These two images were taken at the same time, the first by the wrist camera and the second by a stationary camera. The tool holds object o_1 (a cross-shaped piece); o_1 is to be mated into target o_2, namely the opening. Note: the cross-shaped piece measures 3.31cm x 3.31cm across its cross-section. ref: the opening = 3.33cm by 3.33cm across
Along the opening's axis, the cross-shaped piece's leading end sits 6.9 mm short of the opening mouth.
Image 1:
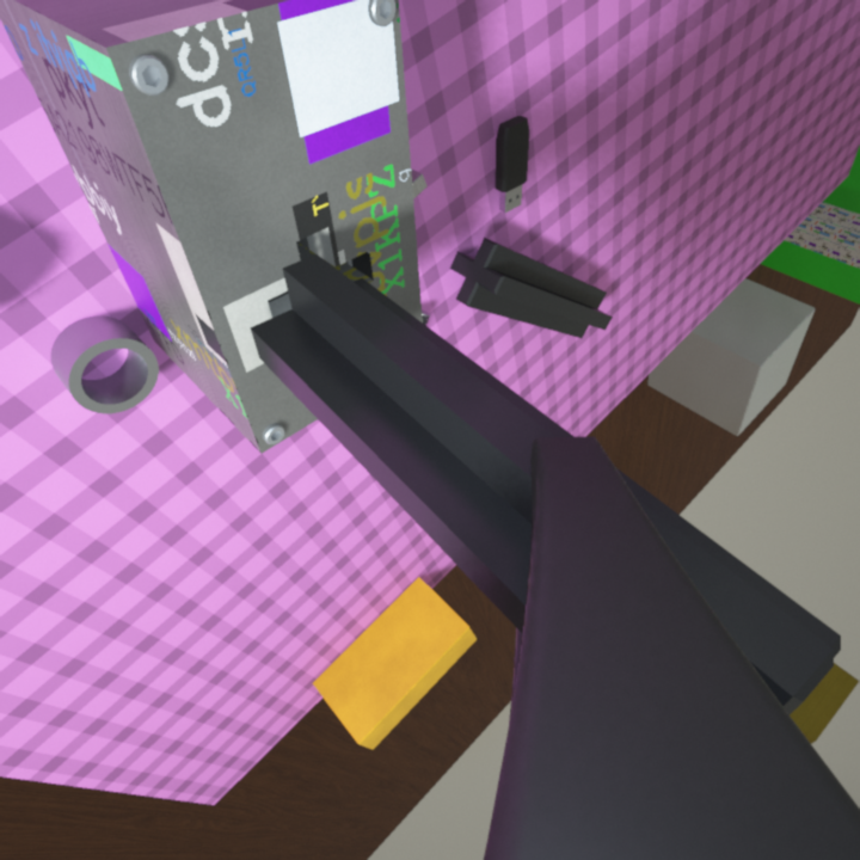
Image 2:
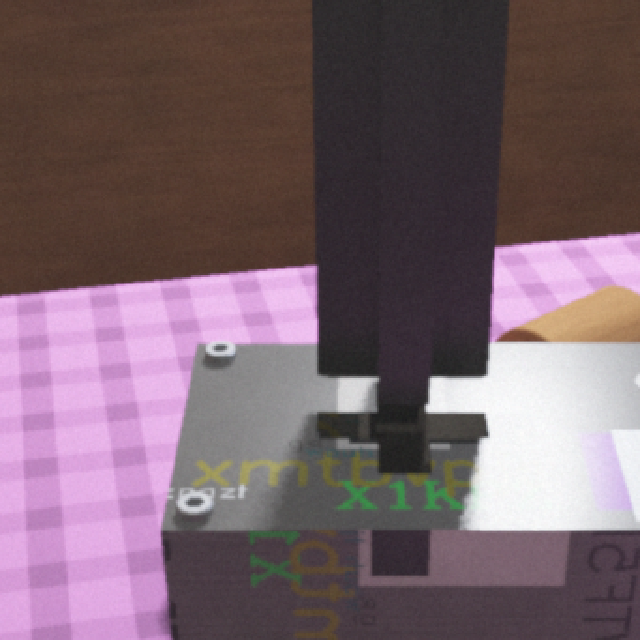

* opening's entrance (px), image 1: (323, 289)
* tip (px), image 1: (309, 315)
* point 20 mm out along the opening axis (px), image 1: (368, 321)
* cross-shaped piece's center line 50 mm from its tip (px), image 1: (426, 418)
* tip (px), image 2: (402, 369)
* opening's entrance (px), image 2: (402, 425)
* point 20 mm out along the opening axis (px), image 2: (404, 334)
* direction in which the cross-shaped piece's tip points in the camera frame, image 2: [-0.01, 0.86, 0.51]
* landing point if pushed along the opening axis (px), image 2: (402, 399)
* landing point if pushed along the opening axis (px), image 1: (294, 303)

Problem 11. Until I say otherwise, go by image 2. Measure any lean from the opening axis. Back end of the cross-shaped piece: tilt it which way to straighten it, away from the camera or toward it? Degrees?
Toward the camera, 3.2°

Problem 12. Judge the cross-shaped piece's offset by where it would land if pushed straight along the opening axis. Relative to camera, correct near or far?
Near

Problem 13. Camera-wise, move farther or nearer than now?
Nearer
